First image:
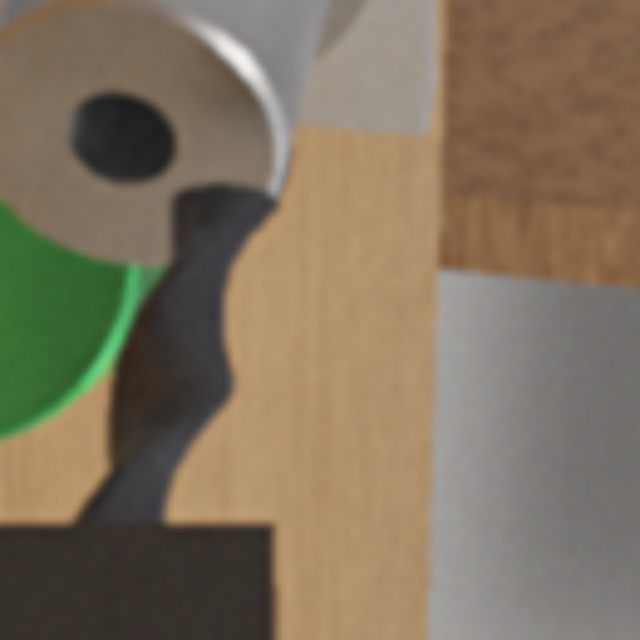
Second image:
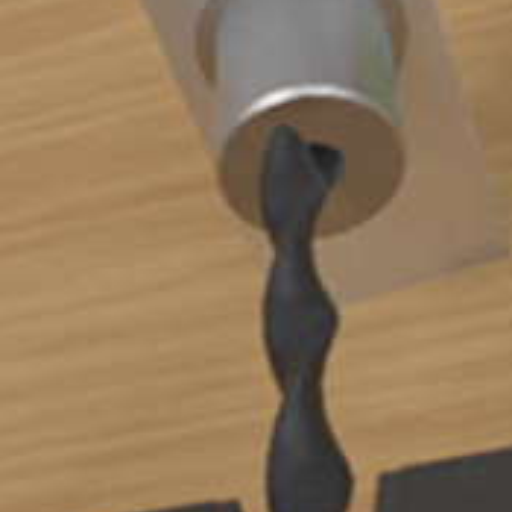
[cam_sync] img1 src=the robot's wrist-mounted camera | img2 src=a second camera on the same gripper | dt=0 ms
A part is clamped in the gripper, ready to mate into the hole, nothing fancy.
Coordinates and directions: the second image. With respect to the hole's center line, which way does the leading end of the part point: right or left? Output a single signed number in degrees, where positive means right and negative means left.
0.0
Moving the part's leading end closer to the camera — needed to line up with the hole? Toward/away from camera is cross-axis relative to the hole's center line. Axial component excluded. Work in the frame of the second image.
no
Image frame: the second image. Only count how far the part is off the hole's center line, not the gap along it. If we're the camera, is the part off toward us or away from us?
toward us
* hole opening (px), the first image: (122, 138)
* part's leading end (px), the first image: (225, 203)
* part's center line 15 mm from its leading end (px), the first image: (159, 429)
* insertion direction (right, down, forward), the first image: [0.18, -0.48, 0.86]
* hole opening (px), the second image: (312, 168)
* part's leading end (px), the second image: (291, 149)
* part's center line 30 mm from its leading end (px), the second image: (309, 468)
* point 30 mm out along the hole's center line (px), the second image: (334, 469)
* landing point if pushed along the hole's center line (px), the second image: (289, 114)
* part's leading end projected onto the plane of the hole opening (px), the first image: (241, 147)
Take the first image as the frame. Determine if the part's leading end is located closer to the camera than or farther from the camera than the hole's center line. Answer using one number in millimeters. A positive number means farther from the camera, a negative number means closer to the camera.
-1.8
